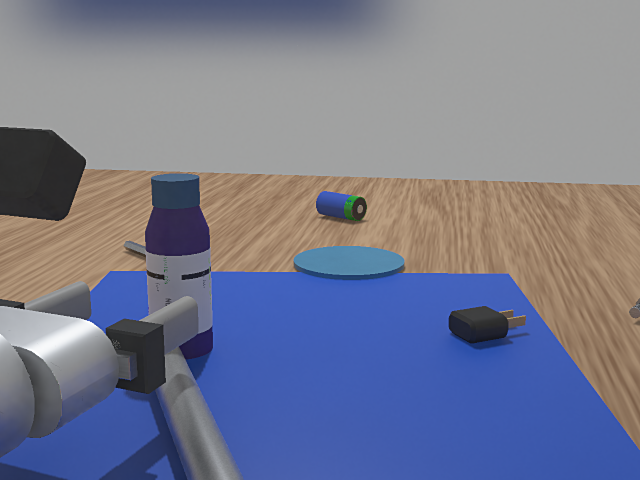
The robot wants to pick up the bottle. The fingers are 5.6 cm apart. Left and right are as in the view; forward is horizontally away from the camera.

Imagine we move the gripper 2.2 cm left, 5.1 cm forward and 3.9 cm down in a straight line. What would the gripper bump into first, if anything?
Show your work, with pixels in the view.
Path of the gripper's tip: (135, 307) to (121, 341)
Height above the table: 4.8 cm to 0.9 cm
After 3.0 cm, a finger hits the solid steel rod at (169, 357).
Answer: The solid steel rod
